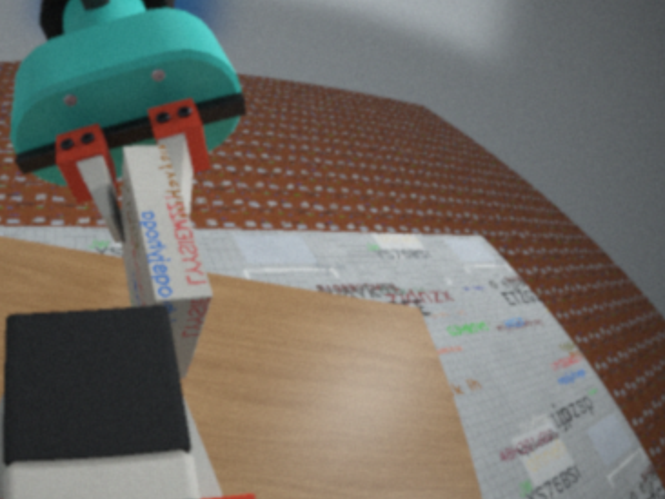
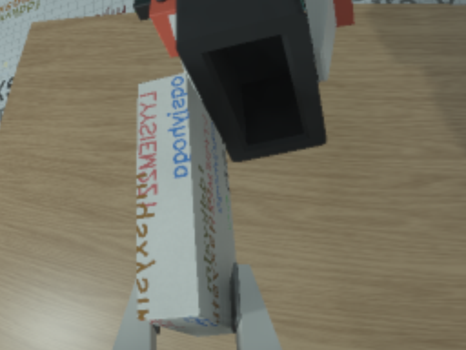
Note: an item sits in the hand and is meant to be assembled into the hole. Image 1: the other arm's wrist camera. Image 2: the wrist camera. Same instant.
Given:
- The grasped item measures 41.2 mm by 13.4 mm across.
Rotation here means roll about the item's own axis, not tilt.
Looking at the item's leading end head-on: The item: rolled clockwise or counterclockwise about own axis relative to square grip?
clockwise
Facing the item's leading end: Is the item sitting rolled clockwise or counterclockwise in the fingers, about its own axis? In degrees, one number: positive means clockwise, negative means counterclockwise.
+17
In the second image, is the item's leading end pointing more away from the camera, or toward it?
away
